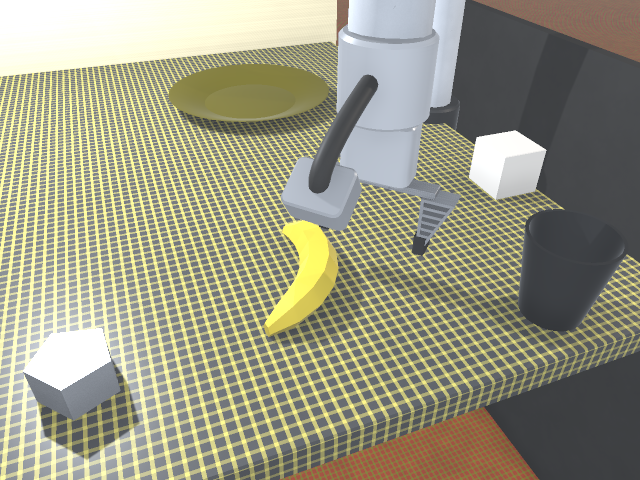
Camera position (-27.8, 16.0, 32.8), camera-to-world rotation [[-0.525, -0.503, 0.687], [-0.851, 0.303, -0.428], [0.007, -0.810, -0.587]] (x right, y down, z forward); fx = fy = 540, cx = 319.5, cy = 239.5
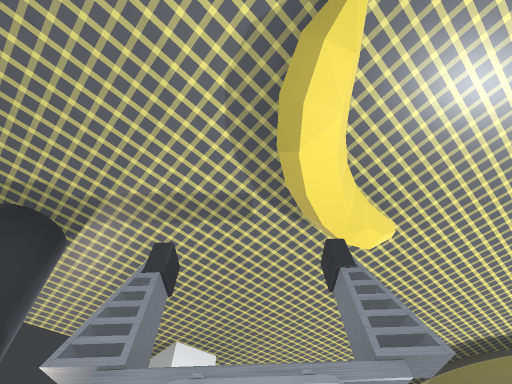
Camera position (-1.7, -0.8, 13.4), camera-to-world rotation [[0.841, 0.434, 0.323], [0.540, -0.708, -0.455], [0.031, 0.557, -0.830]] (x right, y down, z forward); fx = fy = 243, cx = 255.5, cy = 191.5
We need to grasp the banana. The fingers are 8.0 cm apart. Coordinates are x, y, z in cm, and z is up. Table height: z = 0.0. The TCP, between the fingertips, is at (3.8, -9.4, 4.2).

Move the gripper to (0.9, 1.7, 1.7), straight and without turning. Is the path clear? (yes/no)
yes
